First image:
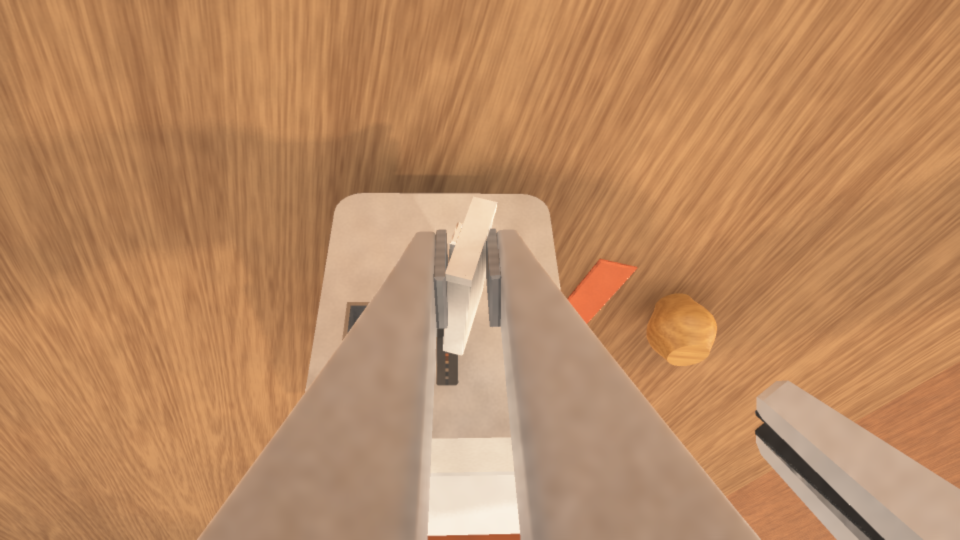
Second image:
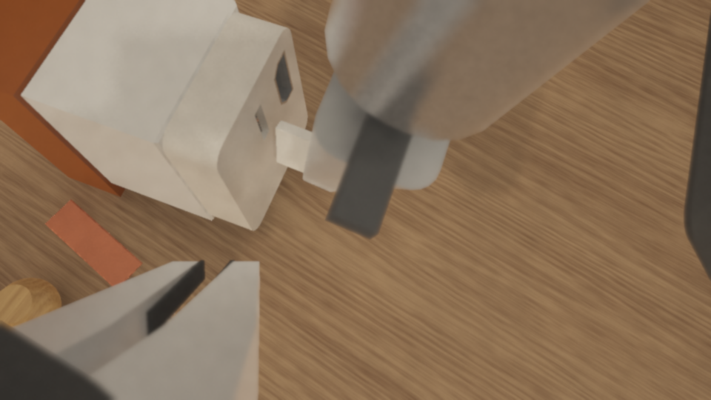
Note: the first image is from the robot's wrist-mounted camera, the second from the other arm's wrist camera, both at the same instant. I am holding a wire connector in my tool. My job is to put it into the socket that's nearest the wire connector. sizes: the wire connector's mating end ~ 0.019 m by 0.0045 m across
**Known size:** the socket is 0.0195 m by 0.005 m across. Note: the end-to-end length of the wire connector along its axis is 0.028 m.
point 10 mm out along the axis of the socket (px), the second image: (287, 131)

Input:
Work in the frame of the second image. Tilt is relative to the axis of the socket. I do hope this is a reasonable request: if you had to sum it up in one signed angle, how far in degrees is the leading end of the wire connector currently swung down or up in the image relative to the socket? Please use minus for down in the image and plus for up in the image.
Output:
+2°

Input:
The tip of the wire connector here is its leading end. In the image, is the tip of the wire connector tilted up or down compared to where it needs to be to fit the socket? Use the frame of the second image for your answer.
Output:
up
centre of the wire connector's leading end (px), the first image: (463, 318)
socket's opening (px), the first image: (447, 347)
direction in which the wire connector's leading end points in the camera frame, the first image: [-0.08, 0.62, 0.78]
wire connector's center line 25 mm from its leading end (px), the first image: (471, 246)
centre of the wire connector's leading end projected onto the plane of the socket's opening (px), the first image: (463, 337)
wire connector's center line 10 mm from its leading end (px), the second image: (303, 151)

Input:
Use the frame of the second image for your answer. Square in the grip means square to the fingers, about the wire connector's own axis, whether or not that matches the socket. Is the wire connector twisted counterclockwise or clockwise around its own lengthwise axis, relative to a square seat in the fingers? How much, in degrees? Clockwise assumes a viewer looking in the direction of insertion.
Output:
clockwise, 16 degrees

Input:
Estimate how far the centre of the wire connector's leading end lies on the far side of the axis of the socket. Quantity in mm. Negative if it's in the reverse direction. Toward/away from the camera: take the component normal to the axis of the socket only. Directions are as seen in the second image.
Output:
+1
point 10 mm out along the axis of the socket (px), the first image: (447, 323)
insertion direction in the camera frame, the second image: [-0.93, -0.33, 0.16]

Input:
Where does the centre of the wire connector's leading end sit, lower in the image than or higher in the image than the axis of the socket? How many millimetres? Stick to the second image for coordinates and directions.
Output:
lower, 5 mm
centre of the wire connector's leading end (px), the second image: (278, 141)

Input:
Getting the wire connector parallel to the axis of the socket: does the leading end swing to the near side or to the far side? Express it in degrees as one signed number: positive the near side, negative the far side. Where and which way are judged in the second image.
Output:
+1
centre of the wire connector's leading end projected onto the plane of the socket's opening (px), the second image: (259, 135)
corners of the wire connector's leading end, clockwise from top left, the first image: (464, 284), (483, 288), (462, 356), (442, 351)
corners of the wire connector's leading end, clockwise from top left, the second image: (281, 119), (281, 154), (276, 162), (275, 127)
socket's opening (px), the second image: (262, 123)

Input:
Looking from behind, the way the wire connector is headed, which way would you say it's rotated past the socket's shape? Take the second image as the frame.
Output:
Clockwise.
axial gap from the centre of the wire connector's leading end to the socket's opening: 8 mm
